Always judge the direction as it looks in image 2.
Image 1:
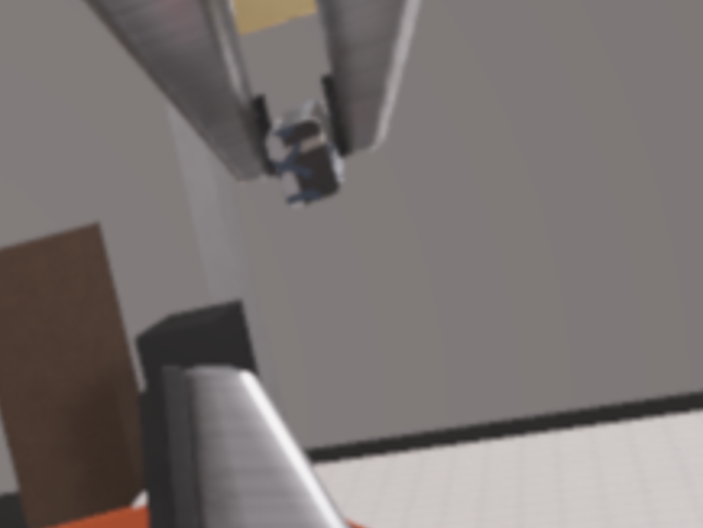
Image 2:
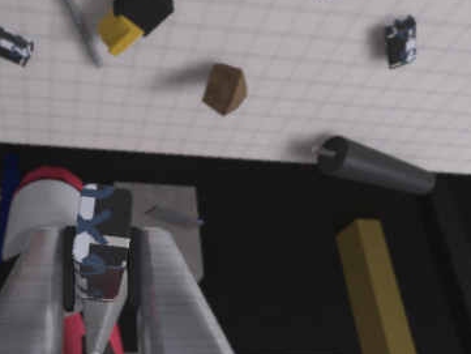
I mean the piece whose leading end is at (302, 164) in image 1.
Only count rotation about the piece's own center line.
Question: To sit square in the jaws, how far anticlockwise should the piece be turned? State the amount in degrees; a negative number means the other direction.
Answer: 6.2
